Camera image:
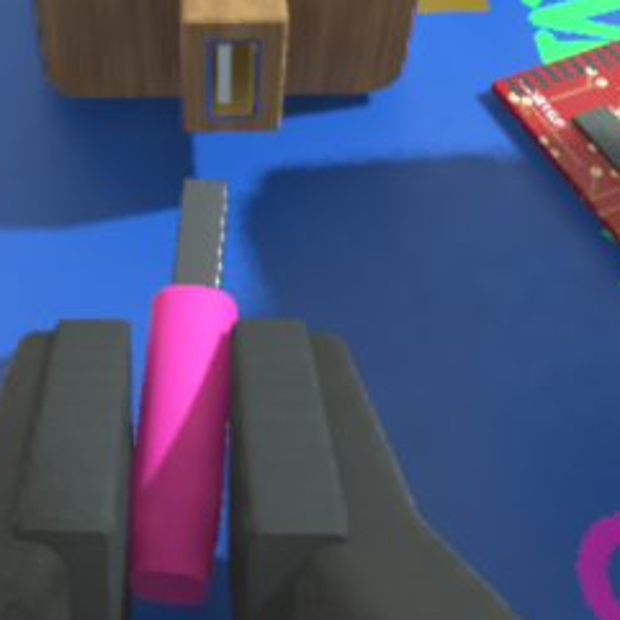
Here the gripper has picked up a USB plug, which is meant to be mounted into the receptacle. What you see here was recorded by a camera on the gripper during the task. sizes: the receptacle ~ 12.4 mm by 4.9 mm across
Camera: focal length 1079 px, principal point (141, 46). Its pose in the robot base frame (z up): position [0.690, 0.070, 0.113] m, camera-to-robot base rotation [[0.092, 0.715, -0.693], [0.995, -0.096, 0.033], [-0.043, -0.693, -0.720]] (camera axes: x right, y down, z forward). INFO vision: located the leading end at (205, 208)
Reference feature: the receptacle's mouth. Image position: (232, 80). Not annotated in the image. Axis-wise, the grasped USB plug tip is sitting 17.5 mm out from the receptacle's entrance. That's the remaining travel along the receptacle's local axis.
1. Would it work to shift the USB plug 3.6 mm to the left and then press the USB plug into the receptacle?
No. That move goes the wrong way. Swing the USB plug's rear end 6.8° to the right and 5.8° nearer to the camera, pivoting on its leading end. Shift the USB plug 3.6 mm to the right. Then push it straight in.

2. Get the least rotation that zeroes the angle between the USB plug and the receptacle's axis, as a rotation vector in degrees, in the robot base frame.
[-1, -6, 7]

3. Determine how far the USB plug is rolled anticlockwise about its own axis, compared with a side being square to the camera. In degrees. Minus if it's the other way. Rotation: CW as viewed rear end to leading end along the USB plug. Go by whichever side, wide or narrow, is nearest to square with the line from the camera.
2.1

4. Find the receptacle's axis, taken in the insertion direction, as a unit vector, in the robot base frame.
[-0.99, 0.11, 0.00]

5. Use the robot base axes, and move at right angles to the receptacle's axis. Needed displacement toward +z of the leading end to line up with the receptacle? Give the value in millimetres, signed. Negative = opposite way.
0.4

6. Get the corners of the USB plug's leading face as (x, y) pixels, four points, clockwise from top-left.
(183, 176), (229, 180), (225, 237), (183, 233)

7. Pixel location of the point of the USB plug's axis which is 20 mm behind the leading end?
(186, 399)

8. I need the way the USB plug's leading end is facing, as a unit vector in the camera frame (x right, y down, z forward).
[0.12, -0.79, 0.60]

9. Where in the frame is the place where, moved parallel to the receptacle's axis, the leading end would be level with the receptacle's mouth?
(201, 82)

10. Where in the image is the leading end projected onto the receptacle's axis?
(240, 205)

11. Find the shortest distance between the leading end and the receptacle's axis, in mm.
3.6
